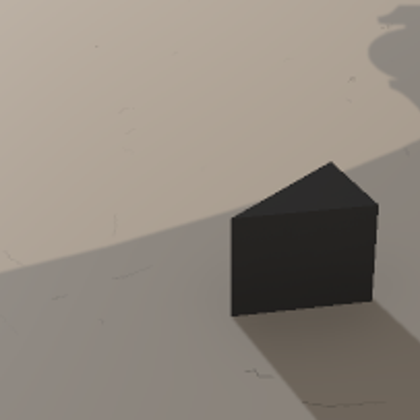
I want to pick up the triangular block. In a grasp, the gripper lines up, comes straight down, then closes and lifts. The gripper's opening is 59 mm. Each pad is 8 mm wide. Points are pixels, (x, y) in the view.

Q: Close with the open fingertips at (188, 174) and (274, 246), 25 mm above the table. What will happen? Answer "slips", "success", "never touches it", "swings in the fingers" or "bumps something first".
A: bumps something first
